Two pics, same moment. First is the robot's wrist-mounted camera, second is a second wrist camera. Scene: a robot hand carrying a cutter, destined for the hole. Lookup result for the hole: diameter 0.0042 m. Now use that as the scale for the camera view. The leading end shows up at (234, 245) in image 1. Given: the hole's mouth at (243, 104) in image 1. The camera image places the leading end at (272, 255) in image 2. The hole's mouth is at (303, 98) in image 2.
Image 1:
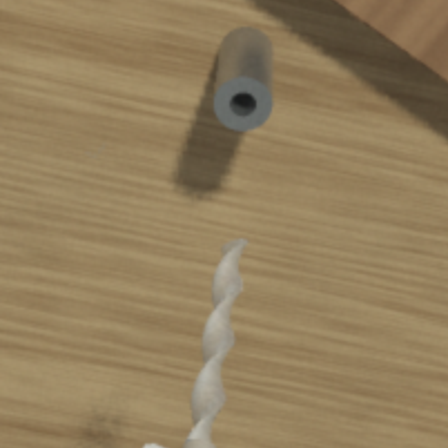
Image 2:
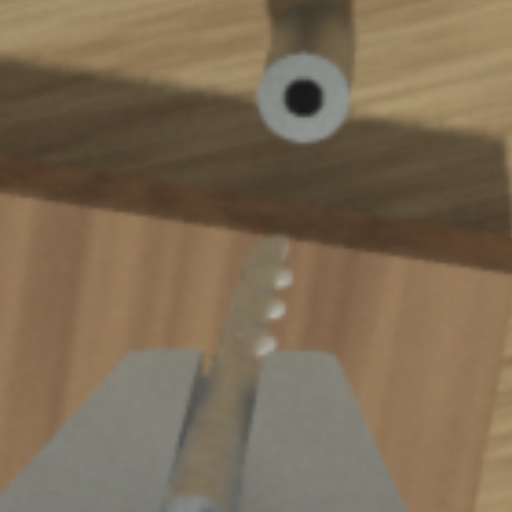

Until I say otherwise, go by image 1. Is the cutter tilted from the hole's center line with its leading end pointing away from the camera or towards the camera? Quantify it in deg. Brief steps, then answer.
If it were straight, the cutter would be seen about 31° from end-on
It's seen about 39° from end-on
Its tail end leans 39 - 31 = 8° away from the camera, so its leading end points towards the camera
=> towards, 8°
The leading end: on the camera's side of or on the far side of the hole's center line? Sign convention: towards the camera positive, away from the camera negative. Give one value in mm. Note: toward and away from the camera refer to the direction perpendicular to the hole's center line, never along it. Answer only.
0.0
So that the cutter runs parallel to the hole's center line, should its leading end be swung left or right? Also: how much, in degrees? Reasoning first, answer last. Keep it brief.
Leading end at (234, 245)
30 mm back along its center line: (206, 410)
If it were straight, that would be at (226, 384)
The difference has a component of 18.1 px left
At about 9.0 px/mm, that's 18.1 / 9.0 = 2.0 mm
Its tail end leans asin(2.0 / 30) = 4° that way, so its leading end points right
=> left, 4°
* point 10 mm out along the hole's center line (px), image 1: (241, 132)
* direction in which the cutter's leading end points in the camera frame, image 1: [0.12, -0.63, 0.77]
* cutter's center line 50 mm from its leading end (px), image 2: (217, 444)
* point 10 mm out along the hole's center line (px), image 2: (297, 128)
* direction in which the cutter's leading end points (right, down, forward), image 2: [-0.01, -0.04, 1.00]
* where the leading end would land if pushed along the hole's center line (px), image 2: (303, 97)
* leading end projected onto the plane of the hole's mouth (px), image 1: (242, 104)
